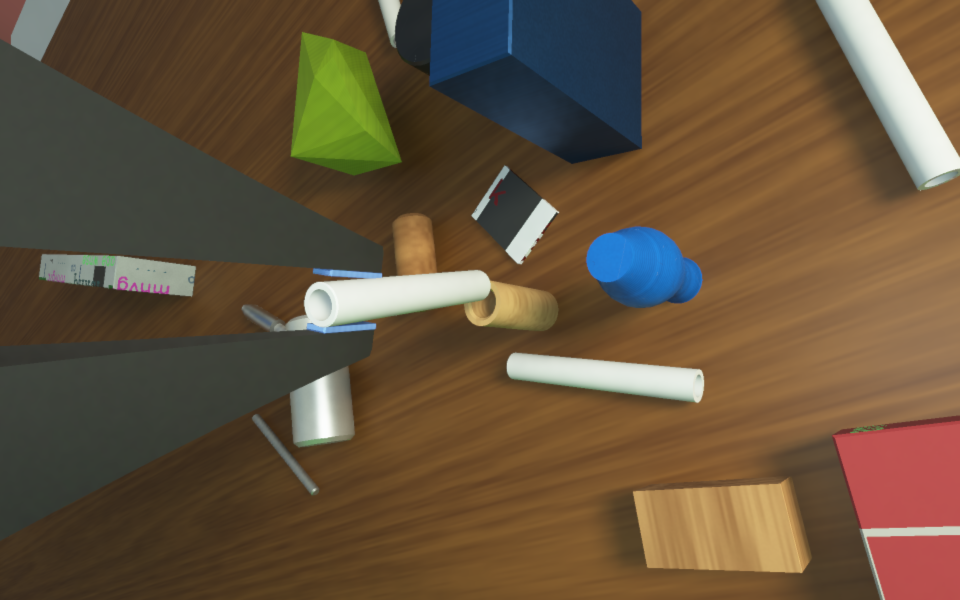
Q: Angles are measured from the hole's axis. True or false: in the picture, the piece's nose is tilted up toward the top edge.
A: True
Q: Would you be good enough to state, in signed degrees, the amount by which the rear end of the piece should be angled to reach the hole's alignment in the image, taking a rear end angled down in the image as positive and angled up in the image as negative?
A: -9°
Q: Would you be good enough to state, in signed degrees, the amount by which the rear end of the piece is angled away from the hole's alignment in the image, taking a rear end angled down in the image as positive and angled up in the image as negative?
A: +9°
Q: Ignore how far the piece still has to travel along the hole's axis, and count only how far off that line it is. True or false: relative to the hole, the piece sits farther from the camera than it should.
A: False
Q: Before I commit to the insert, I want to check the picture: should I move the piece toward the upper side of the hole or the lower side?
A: Move it toward the lower side in the picture.
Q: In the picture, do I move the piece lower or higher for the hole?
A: Move it lower in the picture.
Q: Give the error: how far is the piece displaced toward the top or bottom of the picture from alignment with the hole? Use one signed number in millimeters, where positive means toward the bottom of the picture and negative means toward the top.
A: -5.0 mm
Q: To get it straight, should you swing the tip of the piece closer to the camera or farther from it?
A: closer
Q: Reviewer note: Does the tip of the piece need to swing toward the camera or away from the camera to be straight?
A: The tip needs to swing 11° toward the camera.
